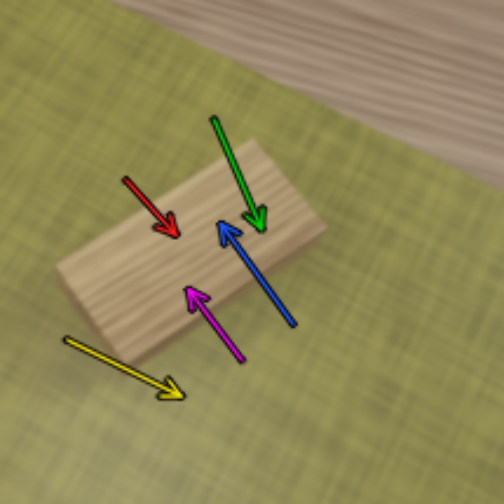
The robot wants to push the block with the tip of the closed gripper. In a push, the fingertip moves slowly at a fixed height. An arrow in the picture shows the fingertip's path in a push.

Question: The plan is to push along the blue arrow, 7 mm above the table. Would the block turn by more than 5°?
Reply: Yes.
